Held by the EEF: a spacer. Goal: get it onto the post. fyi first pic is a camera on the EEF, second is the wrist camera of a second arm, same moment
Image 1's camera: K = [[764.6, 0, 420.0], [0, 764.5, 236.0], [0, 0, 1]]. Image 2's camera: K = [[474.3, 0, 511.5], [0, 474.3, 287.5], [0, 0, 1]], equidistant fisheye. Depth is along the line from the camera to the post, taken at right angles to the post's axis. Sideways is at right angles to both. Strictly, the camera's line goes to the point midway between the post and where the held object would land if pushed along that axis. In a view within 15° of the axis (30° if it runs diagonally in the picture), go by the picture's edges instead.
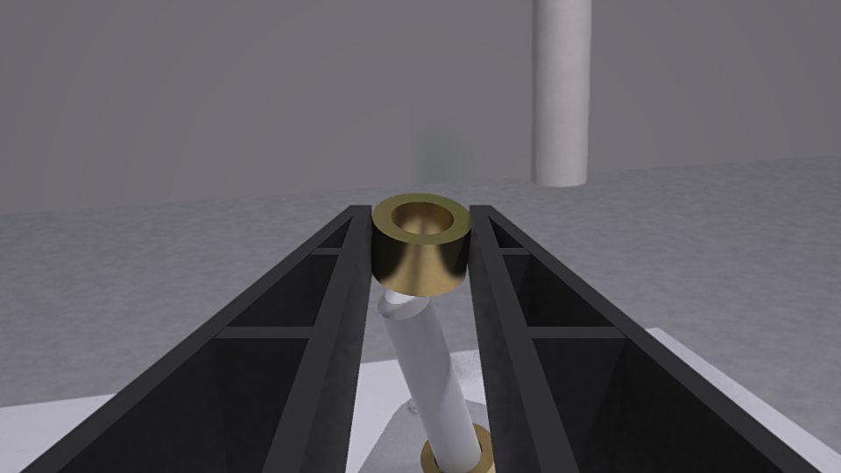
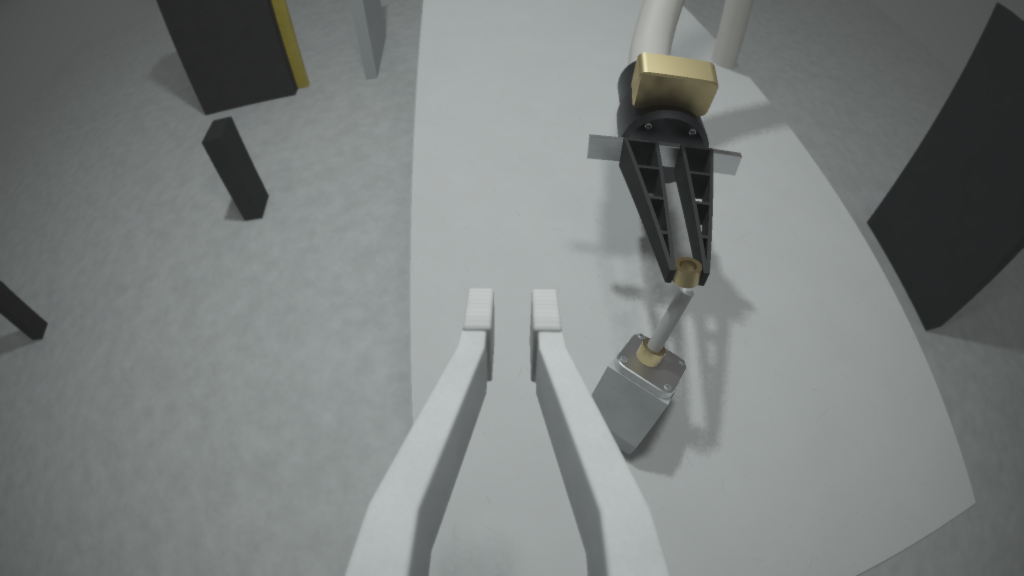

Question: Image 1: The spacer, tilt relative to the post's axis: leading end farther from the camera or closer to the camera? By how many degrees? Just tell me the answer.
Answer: 1° closer

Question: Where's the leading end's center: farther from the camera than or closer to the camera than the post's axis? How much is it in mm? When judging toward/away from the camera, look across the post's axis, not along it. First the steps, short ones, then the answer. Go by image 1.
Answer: Image 1: leading end at (418, 268), post at (400, 292)
Image 2: leading end at (685, 279), post at (688, 288)
Let g be the gap along the axis, d the offset away from image 1's camera, and s the offset to the right in image 1
s ≈ 4.3 mm
In image 1 it looks 2.9 mm out along the axis: 0.77 g + 0.64 d - 0.01 s = 2.9
In image 2 it looks 3.5 mm out along the axis: 0.9 g - 0.33 d - 0.27 s = 3.5
Solving: g = 4.8 mm, d = -1.1 mm
Answer: 1.1 mm closer
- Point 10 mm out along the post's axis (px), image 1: (386, 250)
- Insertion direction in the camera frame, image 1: [0.24, 0.77, 0.59]
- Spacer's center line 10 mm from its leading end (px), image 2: (688, 266)
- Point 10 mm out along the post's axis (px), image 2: (695, 274)
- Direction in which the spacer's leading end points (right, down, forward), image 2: [0.05, 0.78, 0.63]
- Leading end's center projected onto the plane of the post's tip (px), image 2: (681, 286)
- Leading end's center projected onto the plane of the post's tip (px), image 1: (424, 288)

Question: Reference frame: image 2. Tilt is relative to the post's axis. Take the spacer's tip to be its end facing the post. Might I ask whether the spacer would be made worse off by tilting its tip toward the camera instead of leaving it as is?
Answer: No

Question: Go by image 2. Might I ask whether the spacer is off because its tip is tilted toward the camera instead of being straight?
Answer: No
